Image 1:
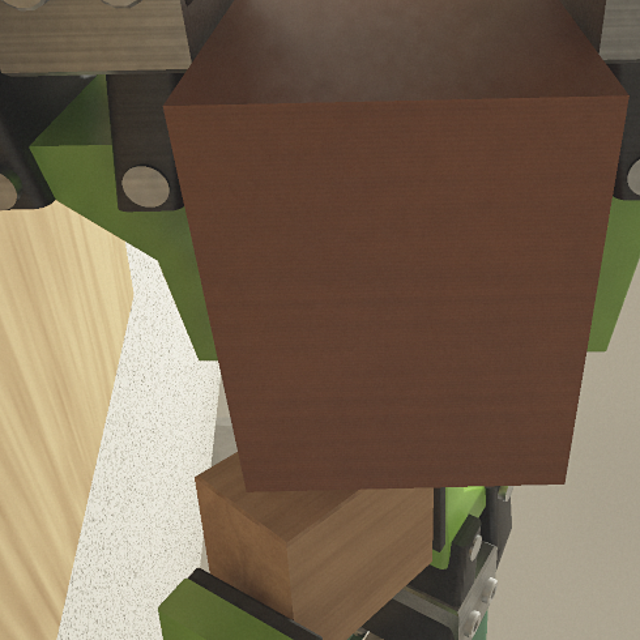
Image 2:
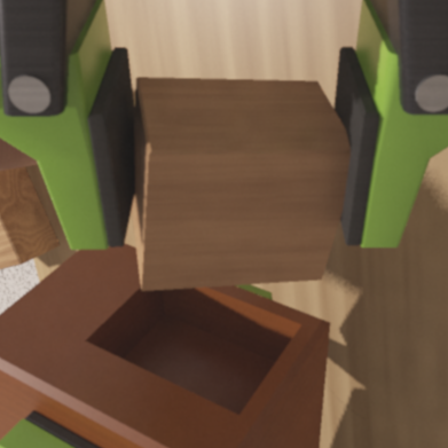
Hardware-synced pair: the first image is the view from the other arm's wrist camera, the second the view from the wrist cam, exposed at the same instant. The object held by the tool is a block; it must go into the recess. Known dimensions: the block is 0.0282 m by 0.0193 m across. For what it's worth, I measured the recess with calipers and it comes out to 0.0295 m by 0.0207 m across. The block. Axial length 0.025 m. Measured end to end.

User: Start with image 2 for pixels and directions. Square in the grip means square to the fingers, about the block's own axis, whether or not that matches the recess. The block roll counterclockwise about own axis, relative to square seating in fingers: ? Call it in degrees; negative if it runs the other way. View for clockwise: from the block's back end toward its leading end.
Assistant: 11
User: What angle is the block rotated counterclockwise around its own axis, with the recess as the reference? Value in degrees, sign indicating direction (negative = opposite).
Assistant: 42
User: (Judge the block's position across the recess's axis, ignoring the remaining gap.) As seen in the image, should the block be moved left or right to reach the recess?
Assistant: Left
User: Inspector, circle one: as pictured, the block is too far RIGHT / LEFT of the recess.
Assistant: Right
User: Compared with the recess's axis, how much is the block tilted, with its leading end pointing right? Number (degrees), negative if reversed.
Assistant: -8
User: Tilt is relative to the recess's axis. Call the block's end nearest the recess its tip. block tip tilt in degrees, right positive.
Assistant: -8
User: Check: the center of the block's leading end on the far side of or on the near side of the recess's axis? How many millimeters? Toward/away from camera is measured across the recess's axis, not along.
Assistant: far side, 7 mm
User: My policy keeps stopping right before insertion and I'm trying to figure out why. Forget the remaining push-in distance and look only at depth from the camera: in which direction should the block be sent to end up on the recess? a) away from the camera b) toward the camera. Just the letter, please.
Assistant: b
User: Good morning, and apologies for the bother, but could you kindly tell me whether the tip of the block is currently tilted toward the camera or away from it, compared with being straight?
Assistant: Away
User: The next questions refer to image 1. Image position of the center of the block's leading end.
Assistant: (318, 455)
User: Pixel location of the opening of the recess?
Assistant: (377, 382)
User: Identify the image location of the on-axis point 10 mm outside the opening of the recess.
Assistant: (380, 435)
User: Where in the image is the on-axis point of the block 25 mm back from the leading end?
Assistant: (327, 583)
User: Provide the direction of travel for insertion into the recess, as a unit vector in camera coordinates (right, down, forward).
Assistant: [-0.02, -0.82, -0.58]
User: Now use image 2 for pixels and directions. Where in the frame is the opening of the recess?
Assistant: (194, 332)
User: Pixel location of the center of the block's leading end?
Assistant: (223, 243)
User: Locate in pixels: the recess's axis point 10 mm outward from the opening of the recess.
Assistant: (190, 288)
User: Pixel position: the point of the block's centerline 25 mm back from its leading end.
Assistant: (243, 112)
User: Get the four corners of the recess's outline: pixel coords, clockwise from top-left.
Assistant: (84, 340), (159, 268), (301, 324), (239, 415)
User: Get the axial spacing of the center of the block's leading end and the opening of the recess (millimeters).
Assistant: 13 mm
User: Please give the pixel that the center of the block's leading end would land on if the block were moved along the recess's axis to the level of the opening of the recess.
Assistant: (225, 301)
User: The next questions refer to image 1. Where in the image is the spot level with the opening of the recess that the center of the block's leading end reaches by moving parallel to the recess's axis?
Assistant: (310, 387)
